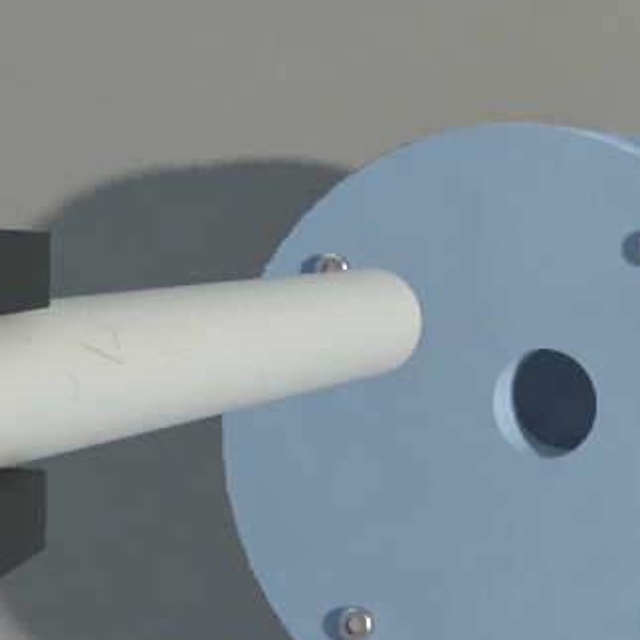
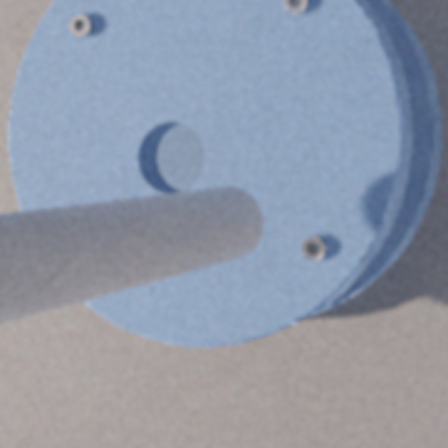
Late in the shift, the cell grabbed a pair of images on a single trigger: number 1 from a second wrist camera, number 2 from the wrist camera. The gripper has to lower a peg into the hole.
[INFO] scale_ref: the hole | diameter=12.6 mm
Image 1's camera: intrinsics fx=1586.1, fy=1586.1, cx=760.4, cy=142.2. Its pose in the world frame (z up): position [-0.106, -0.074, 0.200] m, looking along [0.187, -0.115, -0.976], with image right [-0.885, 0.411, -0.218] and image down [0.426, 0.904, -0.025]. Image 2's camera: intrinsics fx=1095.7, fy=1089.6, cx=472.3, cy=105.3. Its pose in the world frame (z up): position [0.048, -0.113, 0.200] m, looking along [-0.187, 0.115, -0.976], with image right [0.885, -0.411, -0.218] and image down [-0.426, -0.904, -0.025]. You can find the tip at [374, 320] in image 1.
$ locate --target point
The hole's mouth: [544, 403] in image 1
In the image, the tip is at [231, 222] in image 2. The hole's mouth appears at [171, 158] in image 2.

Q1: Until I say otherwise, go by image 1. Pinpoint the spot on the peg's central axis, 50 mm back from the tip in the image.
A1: [92, 369]

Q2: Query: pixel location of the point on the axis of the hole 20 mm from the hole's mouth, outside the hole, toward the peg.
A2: [476, 430]

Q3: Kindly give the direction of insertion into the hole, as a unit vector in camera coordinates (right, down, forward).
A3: [0.22, 0.02, 0.98]

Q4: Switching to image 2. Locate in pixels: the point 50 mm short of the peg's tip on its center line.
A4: [41, 260]

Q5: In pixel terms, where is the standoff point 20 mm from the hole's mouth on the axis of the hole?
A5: [107, 160]

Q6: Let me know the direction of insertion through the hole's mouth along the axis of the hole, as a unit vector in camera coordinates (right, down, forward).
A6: [0.22, 0.02, 0.98]

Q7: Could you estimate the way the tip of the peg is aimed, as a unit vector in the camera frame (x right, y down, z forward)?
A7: [0.22, 0.02, 0.97]

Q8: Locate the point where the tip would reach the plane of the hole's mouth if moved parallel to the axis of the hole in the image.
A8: [257, 217]

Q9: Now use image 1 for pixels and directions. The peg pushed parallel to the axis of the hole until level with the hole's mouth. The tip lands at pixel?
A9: [415, 313]

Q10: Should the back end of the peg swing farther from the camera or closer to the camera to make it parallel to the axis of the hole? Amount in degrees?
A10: 0°

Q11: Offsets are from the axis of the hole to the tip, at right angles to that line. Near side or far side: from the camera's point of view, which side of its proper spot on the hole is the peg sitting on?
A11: Far side

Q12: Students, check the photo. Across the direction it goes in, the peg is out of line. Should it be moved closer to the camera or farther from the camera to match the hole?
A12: Closer

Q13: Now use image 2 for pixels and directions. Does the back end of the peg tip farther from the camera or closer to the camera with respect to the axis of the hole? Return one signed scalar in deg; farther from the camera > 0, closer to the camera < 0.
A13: 0

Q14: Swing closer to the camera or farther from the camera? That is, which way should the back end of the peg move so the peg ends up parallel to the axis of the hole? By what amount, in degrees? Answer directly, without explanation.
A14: 0°
